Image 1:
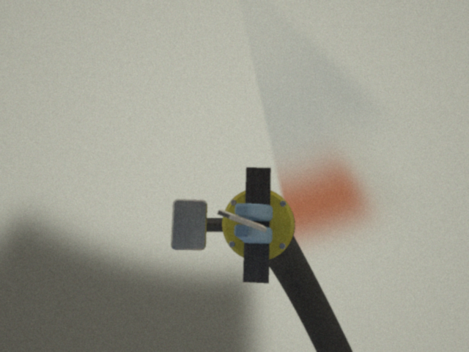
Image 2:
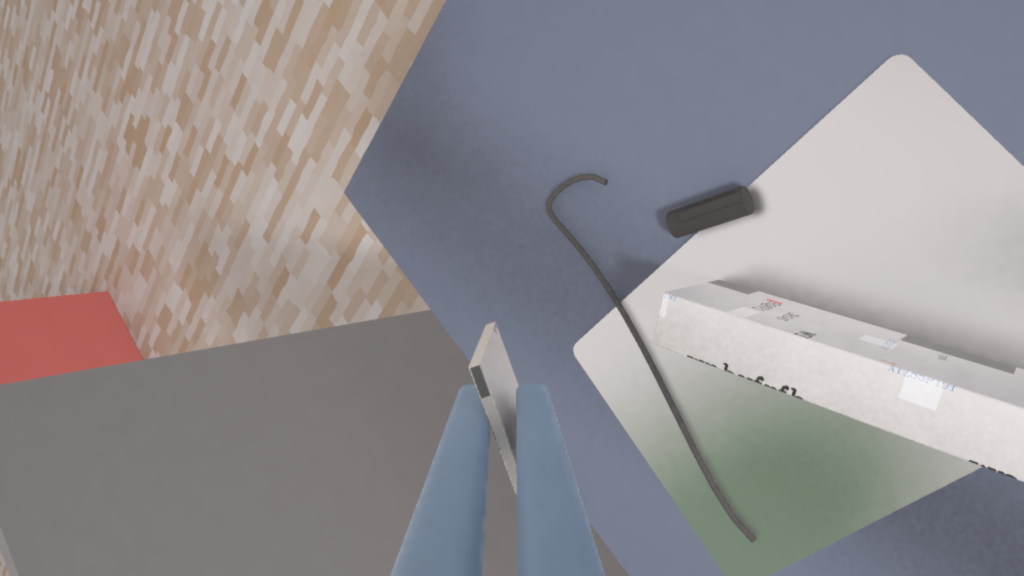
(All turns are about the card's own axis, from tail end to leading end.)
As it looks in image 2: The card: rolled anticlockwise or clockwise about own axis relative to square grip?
anticlockwise
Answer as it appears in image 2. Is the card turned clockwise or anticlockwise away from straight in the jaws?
anticlockwise
